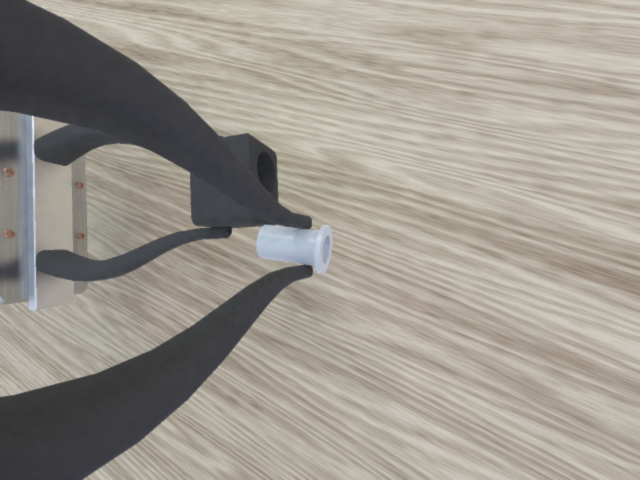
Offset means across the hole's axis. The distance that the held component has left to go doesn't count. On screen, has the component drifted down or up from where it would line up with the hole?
Down
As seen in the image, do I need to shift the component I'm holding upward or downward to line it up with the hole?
upward
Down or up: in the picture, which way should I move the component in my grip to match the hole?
up
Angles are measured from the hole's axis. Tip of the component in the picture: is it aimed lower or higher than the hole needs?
higher
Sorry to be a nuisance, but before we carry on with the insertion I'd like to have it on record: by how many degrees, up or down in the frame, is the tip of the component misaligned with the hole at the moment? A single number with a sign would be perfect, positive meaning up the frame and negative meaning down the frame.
+9°
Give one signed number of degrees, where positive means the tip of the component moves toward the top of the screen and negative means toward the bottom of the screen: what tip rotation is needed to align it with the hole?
-9
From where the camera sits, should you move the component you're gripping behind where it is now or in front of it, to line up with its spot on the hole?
Behind
